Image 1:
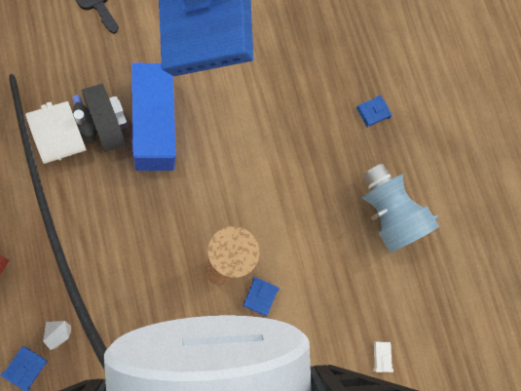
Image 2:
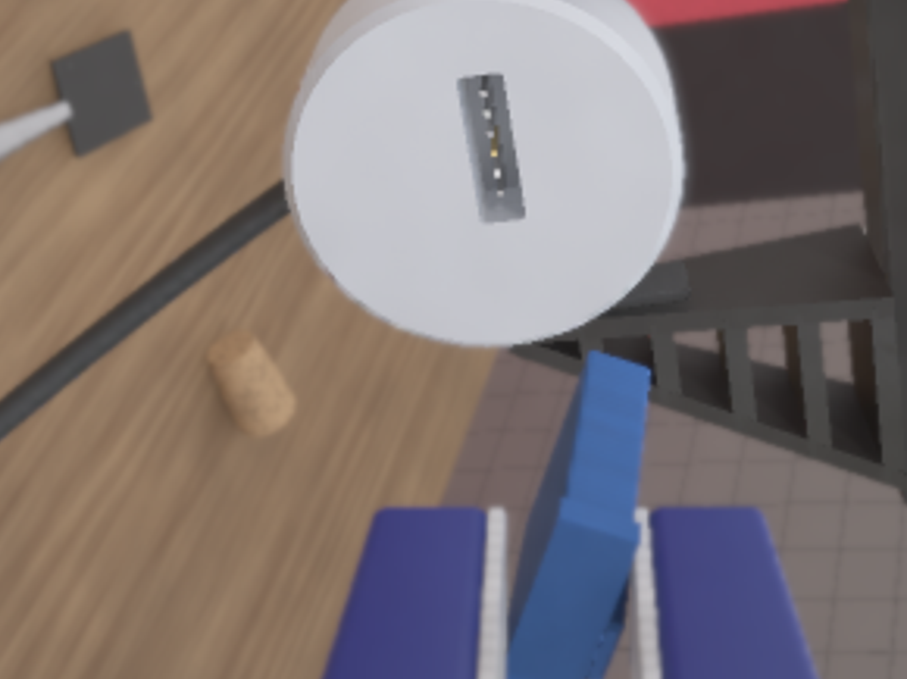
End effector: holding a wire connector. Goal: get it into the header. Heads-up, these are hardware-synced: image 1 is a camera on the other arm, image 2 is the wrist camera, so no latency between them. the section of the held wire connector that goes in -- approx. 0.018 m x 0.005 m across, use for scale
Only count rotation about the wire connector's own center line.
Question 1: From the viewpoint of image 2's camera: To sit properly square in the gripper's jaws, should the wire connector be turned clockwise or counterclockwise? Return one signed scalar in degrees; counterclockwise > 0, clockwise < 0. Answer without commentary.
17
